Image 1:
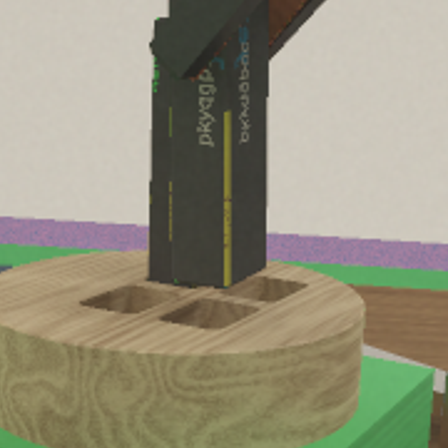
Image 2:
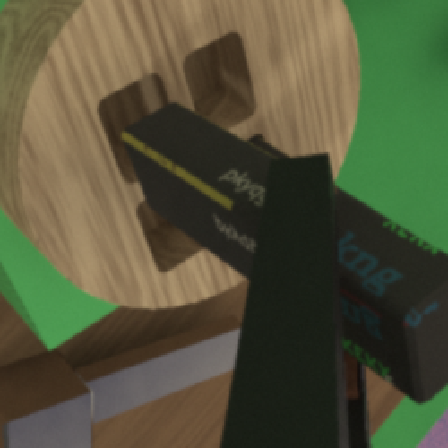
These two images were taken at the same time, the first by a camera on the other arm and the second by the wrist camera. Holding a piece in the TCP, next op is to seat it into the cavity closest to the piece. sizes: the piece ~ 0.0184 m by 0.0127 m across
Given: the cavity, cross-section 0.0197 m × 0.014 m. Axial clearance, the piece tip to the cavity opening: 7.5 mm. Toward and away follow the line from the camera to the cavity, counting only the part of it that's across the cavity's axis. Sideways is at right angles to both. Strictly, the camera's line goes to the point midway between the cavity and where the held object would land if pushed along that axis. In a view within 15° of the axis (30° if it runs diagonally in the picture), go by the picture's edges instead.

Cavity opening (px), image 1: (210, 313)
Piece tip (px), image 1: (220, 275)
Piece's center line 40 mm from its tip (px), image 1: (219, 70)
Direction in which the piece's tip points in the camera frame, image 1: [-0.02, 0.97, 0.26]
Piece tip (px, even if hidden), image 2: (161, 155)
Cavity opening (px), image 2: (142, 130)
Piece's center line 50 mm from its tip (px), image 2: (342, 271)
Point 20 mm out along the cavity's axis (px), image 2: (200, 172)
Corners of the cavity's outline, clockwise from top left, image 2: (93, 102), (159, 68), (185, 154), (126, 188)
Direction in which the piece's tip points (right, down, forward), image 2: [-0.66, -0.41, 0.63]
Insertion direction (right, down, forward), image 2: [-0.65, -0.45, 0.62]
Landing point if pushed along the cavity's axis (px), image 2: (141, 139)
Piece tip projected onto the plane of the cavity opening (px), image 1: (218, 312)

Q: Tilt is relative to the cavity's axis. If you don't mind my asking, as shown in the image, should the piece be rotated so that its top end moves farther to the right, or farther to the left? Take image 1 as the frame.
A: Its top end should move 2° farther to the right.

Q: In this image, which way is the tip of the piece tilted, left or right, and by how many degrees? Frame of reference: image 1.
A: Right, 2 degrees

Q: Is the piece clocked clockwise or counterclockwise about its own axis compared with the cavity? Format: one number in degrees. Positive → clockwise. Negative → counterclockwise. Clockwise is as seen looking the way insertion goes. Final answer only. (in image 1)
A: 0

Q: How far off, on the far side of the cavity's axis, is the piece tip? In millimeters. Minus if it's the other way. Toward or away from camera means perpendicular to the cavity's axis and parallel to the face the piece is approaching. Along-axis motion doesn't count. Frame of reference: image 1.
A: +1.2

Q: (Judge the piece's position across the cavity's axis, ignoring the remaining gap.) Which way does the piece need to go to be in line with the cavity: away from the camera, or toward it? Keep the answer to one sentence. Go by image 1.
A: It needs to go toward the camera.

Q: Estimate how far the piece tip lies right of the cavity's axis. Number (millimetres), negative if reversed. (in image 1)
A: +1.6

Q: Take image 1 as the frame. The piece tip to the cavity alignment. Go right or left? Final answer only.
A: Left
